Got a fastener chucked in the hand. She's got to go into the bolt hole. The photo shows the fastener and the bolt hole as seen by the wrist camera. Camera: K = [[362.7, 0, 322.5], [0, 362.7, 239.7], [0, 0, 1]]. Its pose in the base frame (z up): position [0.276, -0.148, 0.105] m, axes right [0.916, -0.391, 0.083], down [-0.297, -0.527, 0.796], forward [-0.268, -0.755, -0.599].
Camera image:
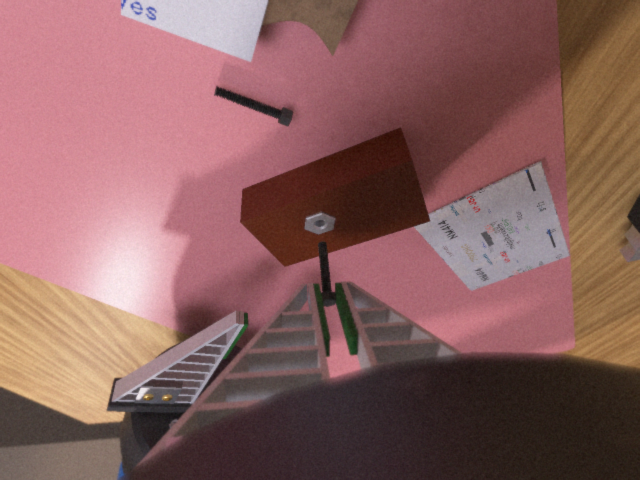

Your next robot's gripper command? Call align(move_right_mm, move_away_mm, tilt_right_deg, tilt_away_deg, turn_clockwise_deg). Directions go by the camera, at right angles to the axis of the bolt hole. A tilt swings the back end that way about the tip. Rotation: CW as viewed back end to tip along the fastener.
align(-0.1, -0.1, 0, 0, 0)
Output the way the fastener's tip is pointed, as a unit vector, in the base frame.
[0.00, 0.00, -1.00]
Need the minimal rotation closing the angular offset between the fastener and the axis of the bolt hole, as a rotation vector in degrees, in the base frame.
[0, 0, 0]
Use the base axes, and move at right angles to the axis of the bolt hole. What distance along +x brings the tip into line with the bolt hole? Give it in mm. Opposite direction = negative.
-0.1
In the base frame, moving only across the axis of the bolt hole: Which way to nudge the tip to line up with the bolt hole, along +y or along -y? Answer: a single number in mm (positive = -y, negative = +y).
-0.1
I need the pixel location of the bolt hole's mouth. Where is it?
(320, 224)
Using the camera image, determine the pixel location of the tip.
(322, 243)
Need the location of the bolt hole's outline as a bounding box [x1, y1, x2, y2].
[314, 221, 325, 228]
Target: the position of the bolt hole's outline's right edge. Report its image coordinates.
(325, 224)
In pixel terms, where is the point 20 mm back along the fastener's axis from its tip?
(327, 297)
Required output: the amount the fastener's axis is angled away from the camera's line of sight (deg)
54°
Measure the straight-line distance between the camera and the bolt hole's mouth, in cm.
12.5 cm
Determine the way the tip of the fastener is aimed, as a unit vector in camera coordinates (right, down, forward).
[-0.08, -0.80, 0.60]
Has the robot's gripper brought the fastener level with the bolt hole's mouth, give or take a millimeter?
no
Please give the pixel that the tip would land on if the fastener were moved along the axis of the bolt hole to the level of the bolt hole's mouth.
(320, 224)
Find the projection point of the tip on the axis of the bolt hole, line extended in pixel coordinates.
(322, 243)
